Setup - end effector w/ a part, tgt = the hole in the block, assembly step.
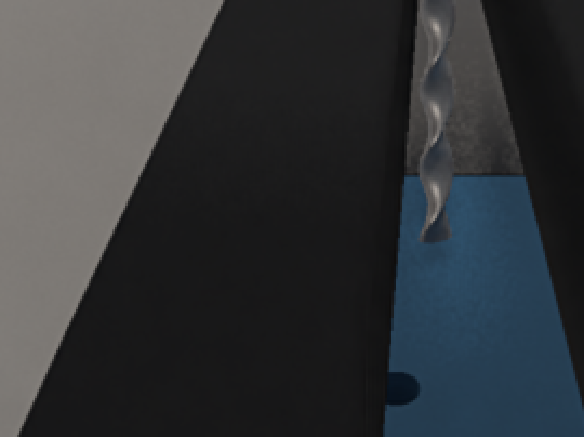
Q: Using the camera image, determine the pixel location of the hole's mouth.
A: (396, 388)

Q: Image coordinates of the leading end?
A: (435, 237)

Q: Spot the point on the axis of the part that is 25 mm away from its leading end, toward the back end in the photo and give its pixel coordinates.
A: (437, 14)

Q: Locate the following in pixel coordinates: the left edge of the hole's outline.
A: (372, 388)

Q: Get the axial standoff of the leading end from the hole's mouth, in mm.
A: 18 mm

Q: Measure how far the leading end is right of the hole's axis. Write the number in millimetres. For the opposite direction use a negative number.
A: 4

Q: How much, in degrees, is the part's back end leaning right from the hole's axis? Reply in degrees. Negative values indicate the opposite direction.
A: 0

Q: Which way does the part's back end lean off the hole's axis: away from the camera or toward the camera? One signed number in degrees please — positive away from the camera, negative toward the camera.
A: 0
